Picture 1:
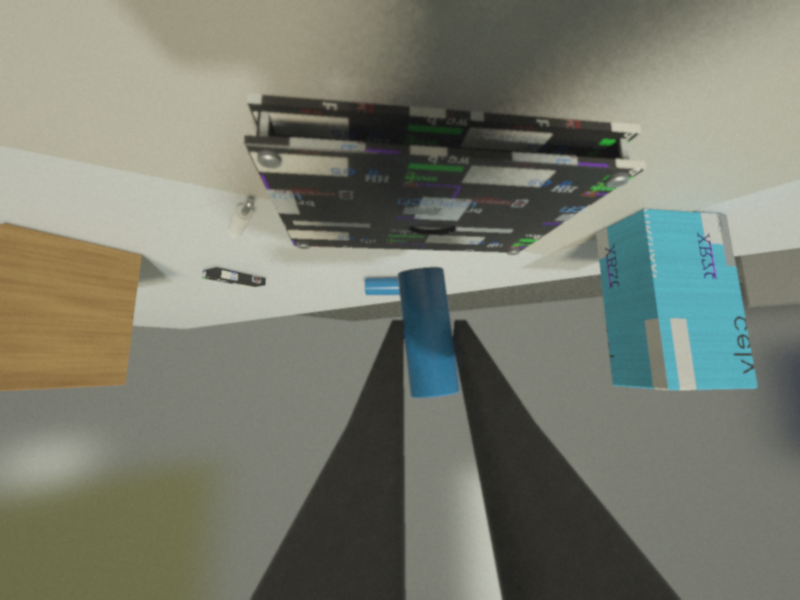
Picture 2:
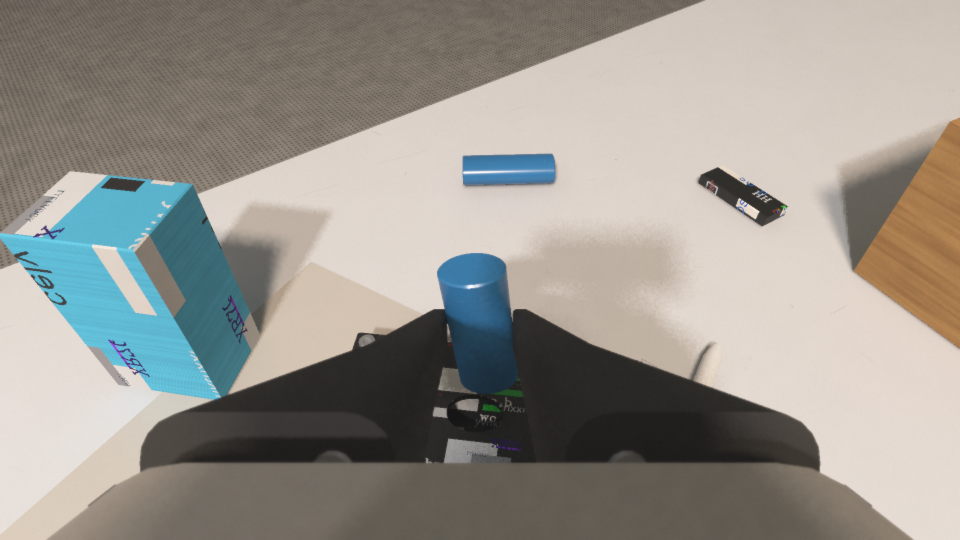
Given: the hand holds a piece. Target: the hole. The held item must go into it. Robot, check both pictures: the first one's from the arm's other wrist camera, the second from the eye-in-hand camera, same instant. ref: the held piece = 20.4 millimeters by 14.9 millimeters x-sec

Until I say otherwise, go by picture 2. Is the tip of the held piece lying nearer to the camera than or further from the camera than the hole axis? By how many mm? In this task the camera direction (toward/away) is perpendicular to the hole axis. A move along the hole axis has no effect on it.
further, 3.9 mm
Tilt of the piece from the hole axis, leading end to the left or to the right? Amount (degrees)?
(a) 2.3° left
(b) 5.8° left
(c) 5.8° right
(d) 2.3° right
c
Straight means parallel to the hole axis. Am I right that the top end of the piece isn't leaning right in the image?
Yes
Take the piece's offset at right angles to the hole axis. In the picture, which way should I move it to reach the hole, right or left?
left
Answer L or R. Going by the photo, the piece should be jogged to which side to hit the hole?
L
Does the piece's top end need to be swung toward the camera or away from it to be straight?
The top end needs to be swung toward the camera.
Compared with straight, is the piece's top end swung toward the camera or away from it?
The top end is swung away from the camera.
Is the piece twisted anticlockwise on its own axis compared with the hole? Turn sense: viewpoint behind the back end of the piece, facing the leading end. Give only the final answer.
yes
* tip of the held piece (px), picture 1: (420, 270)
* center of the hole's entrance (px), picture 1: (432, 229)
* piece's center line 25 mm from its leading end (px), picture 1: (427, 328)
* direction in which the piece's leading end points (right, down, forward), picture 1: [-0.11, -0.98, 0.15]
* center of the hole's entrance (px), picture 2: (474, 413)
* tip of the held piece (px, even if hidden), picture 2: (489, 377)
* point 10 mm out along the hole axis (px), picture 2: (474, 398)
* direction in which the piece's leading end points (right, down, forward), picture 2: [0.11, 0.73, 0.68]
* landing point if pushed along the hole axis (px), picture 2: (488, 403)
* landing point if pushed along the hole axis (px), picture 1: (419, 232)
